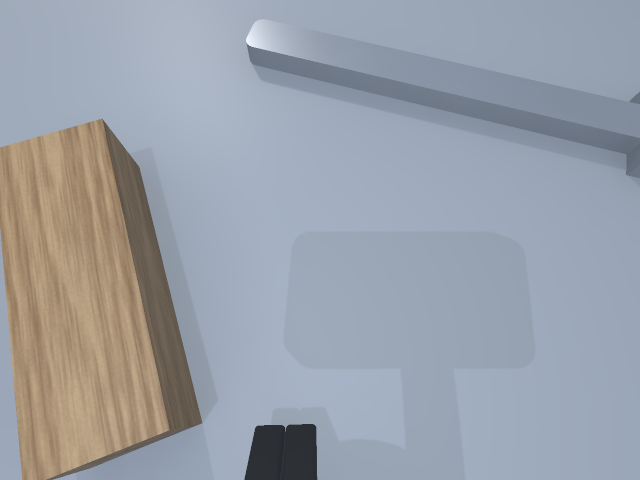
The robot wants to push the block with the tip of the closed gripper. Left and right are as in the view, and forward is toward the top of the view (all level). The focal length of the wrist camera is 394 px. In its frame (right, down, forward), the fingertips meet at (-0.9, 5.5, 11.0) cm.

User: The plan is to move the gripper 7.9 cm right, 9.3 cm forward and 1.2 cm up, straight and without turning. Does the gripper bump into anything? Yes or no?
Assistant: No

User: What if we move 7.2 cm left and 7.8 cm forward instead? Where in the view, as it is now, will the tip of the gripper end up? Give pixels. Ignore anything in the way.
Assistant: (89, 190)

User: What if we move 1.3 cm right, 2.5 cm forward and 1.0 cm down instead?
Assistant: (330, 350)
